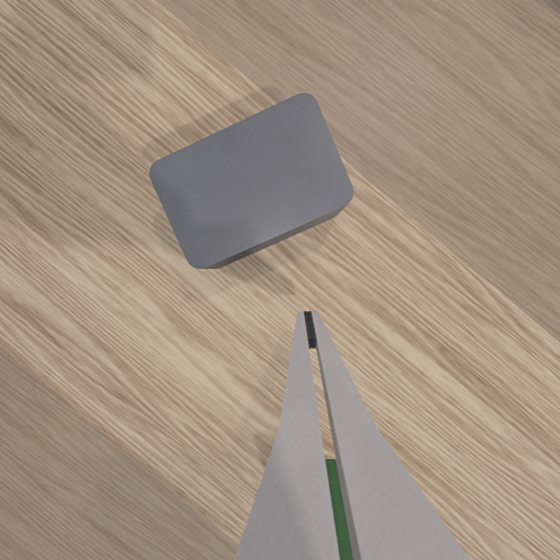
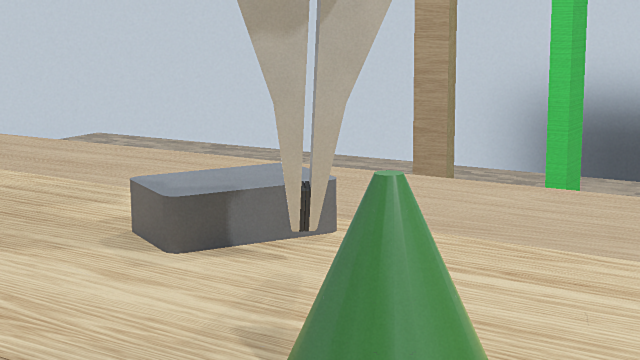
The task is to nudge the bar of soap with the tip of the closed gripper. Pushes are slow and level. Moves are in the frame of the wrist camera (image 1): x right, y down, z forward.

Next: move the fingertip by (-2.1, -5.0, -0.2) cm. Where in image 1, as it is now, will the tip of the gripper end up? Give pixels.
(266, 219)

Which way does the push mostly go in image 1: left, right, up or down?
up

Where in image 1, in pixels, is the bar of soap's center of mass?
(254, 191)

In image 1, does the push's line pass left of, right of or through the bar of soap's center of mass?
Through it

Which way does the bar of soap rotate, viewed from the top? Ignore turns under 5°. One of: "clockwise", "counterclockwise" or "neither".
neither

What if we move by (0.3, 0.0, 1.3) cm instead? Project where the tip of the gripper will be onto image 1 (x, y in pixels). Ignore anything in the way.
(310, 312)
